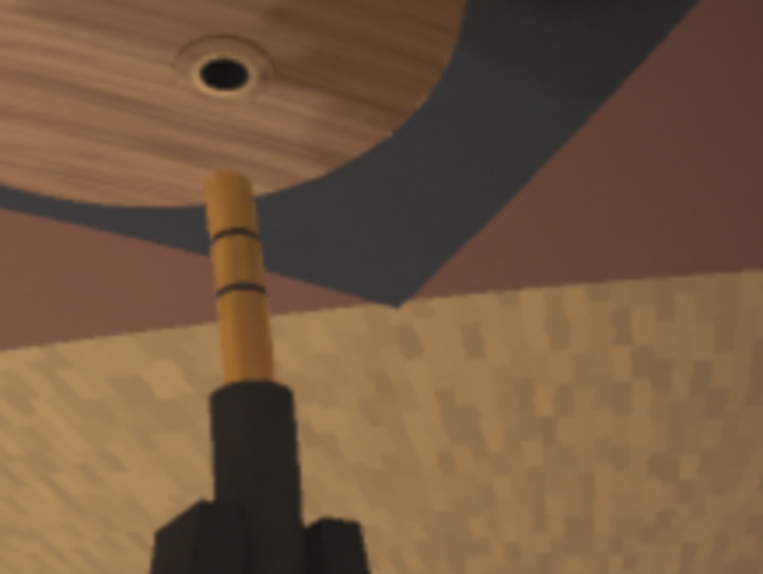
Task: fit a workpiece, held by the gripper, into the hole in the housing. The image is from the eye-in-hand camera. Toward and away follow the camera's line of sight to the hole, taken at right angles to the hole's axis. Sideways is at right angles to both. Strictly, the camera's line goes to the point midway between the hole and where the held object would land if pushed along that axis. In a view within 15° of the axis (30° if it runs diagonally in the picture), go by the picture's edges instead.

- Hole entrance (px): x=224, y=74
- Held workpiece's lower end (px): x=226, y=180
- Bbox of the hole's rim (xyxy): [199, 57, 249, 91]
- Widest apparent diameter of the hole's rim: 51 px
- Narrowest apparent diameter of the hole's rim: 33 px
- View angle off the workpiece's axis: 57°
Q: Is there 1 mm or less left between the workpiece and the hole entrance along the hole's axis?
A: No
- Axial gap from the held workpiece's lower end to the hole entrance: 17.9 mm
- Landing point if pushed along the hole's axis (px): x=220, y=73
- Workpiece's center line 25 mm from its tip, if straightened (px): x=230, y=353
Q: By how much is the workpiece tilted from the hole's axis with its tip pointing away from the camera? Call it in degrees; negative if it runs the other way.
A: -3
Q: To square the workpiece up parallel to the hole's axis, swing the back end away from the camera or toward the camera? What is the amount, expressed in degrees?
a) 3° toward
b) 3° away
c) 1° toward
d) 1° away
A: a
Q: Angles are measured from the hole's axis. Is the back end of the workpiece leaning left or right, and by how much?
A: Right, 5°
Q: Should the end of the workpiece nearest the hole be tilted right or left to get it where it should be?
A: right
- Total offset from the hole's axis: 0.6 mm
